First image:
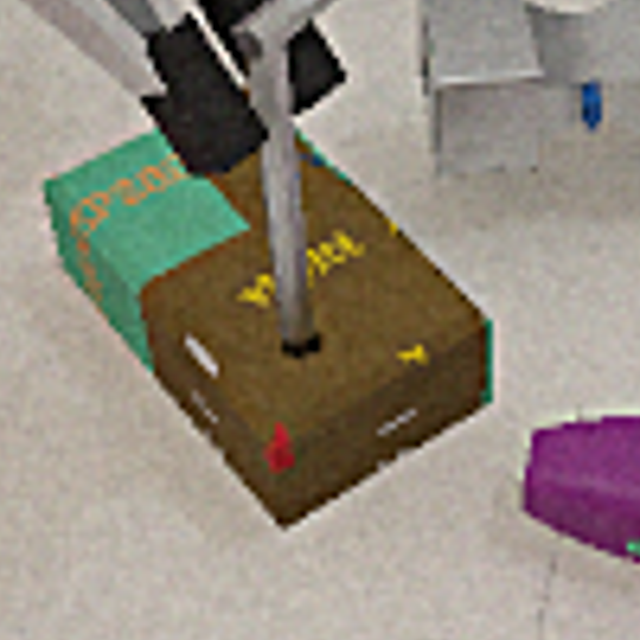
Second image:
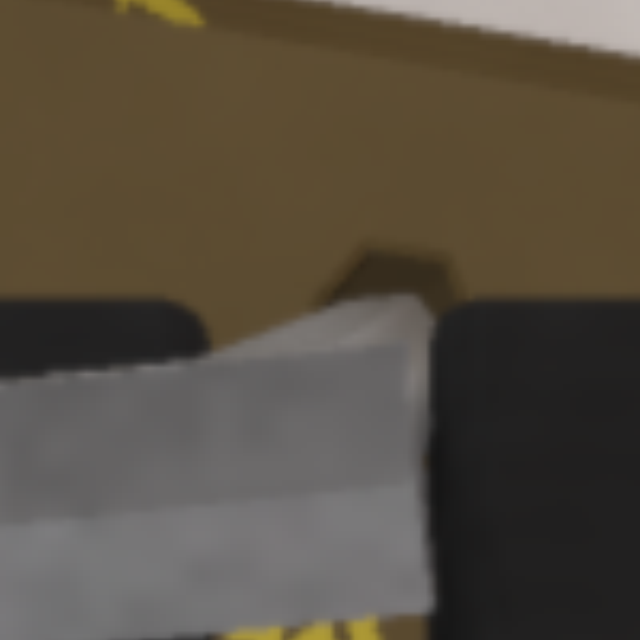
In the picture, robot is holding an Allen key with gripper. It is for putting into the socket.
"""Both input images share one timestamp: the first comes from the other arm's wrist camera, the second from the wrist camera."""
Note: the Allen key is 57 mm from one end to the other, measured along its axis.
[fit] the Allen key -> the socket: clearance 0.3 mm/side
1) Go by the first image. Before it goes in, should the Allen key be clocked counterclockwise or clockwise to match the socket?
clockwise
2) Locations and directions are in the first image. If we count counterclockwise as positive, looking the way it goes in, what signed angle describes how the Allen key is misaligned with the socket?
16°
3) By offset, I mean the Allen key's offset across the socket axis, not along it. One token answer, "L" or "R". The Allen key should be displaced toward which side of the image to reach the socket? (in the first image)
R
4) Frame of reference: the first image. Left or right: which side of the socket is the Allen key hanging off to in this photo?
left
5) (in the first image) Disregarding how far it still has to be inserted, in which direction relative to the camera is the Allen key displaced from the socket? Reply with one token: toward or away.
away
